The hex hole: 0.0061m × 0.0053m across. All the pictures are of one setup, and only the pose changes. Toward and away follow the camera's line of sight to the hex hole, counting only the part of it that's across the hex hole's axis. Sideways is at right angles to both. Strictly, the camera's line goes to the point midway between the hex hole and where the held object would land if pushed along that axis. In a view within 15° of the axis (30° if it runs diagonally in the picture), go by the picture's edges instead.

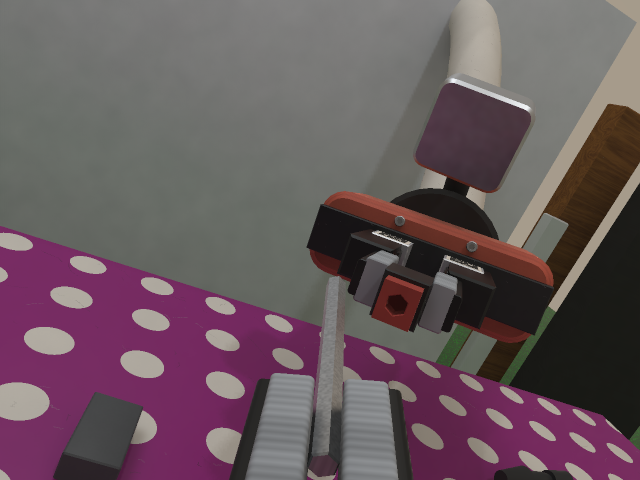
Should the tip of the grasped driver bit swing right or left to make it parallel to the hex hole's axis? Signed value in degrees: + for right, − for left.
12
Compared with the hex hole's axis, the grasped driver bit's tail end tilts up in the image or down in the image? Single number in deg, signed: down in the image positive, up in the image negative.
16
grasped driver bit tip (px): (336, 284)
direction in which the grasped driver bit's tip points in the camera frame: [0.06, -0.34, 0.94]

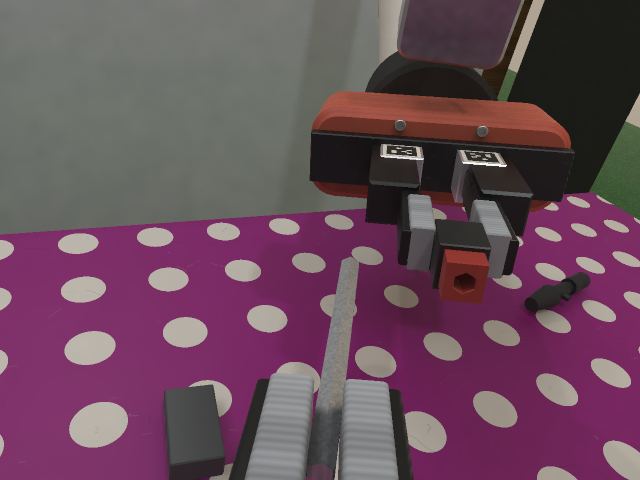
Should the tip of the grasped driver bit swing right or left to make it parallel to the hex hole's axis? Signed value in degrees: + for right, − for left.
0
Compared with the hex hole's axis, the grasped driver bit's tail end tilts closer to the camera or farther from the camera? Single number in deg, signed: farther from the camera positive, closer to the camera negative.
0
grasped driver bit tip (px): (350, 264)
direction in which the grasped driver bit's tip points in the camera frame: [0.12, -0.45, 0.89]

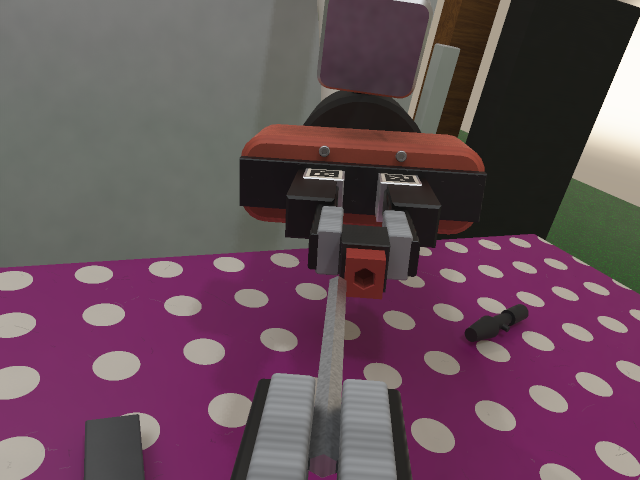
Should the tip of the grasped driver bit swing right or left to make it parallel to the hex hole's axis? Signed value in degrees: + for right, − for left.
0
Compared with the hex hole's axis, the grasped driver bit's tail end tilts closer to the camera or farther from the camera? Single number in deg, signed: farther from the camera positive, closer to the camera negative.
0
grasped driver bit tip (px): (337, 284)
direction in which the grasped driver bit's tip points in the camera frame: [0.07, -0.34, 0.94]

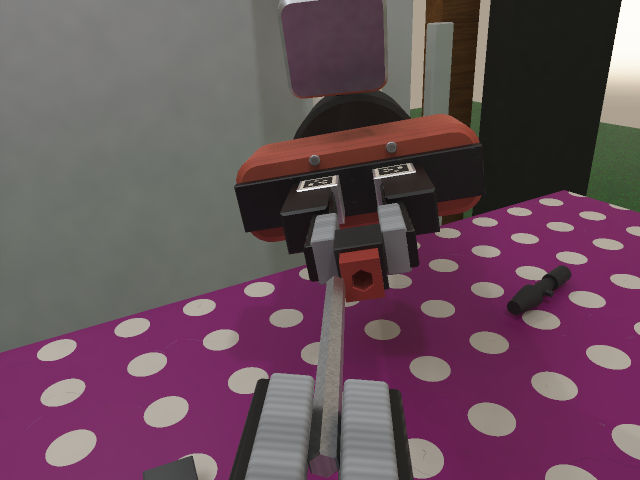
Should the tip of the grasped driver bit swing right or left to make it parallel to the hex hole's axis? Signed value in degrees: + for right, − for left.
0
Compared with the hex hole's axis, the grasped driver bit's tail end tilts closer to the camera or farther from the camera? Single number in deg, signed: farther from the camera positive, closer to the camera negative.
0
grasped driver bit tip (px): (336, 284)
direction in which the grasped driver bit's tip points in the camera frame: [0.06, -0.34, 0.94]

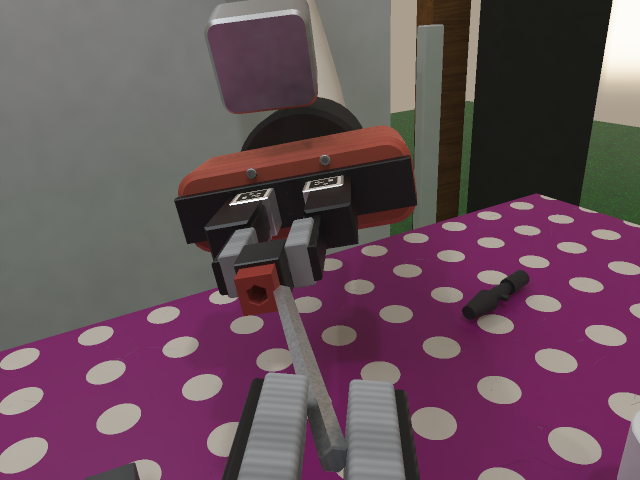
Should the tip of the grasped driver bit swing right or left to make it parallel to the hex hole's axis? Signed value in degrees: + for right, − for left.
13
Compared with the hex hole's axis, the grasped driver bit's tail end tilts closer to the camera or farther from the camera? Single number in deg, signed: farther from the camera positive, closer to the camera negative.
-7
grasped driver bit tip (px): (282, 293)
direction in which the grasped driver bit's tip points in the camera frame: [-0.19, -0.29, 0.94]

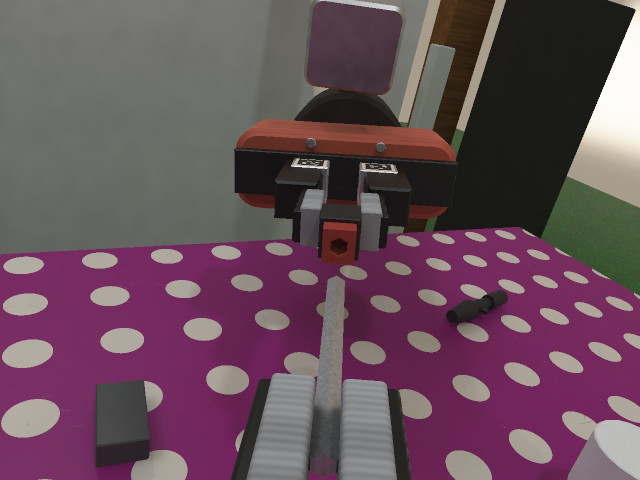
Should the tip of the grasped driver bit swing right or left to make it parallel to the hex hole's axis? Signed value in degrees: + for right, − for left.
0
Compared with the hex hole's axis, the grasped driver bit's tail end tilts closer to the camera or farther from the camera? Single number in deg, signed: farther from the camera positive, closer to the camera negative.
0
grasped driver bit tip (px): (336, 284)
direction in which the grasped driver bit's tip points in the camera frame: [0.06, -0.34, 0.94]

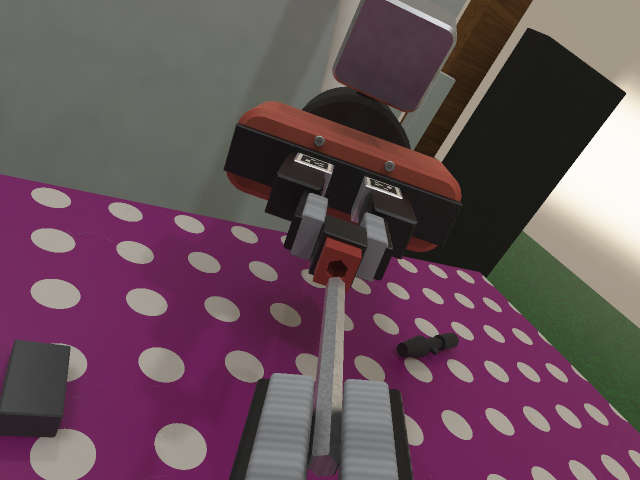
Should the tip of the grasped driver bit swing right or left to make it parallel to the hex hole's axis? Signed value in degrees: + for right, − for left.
0
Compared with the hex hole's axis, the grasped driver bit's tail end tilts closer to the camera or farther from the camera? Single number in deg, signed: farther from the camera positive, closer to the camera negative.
0
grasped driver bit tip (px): (335, 284)
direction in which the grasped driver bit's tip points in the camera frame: [0.06, -0.34, 0.94]

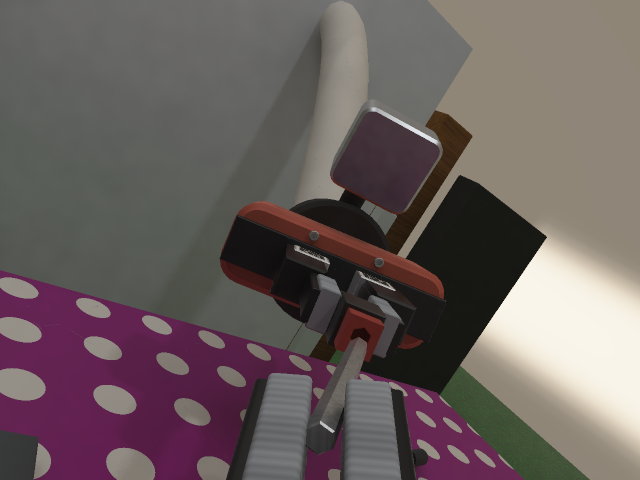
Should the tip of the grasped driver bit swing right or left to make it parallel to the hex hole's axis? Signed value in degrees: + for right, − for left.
-9
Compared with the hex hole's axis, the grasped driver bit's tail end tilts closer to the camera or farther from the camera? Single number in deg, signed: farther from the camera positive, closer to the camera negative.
-9
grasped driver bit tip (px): (358, 346)
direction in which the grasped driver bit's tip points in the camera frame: [0.17, -0.01, 0.99]
